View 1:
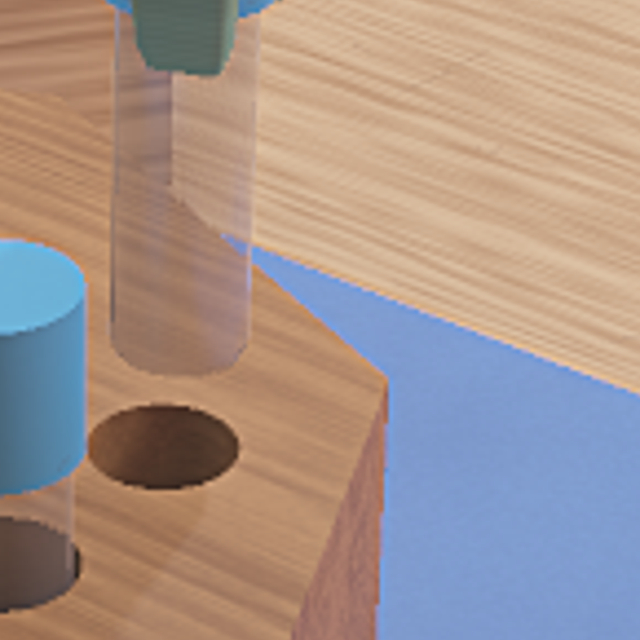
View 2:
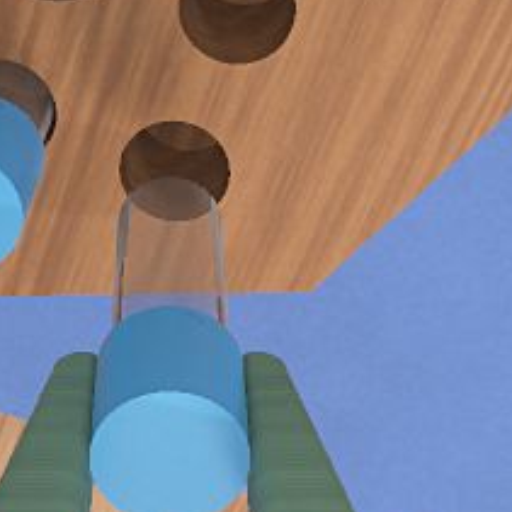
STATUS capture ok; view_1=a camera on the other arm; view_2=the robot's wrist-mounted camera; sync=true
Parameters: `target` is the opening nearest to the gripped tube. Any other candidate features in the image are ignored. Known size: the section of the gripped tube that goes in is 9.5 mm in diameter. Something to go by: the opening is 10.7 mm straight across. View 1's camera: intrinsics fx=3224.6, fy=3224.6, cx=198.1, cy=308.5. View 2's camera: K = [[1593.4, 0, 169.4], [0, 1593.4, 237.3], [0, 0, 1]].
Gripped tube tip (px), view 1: (178, 348)
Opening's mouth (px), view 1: (163, 446)
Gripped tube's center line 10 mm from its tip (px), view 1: (182, 215)
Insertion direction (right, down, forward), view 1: [-0.01, 0.85, 0.52]
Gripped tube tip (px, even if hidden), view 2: (169, 219)
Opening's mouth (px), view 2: (174, 171)
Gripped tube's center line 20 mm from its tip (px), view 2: (169, 330)
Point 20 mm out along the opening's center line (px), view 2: (155, 272)
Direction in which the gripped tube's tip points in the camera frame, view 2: [0.00, -0.46, 0.89]
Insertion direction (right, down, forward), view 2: [0.09, -0.46, 0.88]
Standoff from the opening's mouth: 8.1 mm
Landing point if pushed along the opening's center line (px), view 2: (177, 181)
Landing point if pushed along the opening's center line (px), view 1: (177, 447)
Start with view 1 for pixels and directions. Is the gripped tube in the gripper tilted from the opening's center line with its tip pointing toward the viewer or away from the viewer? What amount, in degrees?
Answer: 4.8° toward
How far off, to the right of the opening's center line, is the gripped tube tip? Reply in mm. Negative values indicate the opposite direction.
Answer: 1.0
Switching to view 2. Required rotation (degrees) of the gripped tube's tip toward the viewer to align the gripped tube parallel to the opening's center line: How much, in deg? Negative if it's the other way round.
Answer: 1.4
